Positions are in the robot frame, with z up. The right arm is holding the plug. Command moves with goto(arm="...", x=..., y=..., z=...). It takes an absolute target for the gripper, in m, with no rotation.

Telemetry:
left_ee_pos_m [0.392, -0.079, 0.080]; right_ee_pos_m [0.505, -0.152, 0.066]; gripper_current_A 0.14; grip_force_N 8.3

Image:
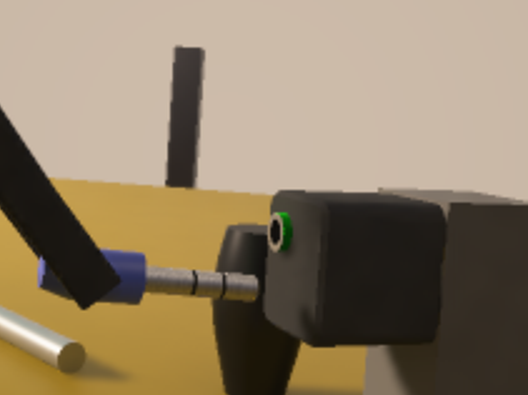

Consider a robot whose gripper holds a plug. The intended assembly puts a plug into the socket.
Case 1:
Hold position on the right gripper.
goto(arm="right", x=0.505, y=-0.152, z=0.066)
